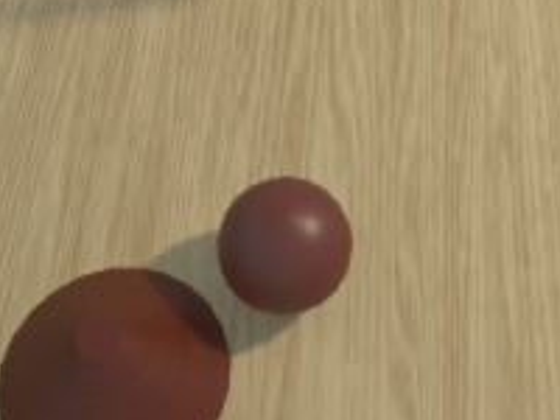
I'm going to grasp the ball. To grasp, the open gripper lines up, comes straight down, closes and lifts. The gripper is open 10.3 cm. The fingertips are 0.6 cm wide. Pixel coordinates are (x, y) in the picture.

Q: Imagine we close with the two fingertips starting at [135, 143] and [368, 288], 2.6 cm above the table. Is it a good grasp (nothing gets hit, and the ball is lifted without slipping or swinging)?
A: Yes.
